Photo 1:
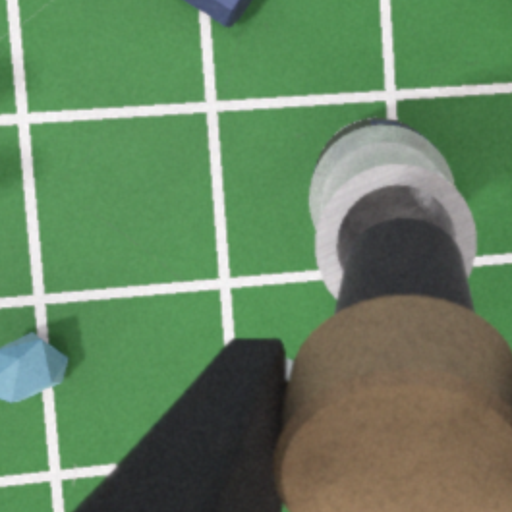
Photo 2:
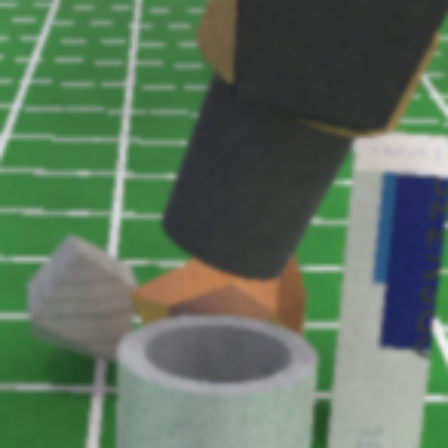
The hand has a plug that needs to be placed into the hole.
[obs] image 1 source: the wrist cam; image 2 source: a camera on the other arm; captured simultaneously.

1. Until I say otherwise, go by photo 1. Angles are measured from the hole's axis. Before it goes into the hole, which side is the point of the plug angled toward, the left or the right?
It's angled toward the right.
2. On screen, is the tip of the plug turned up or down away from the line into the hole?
up
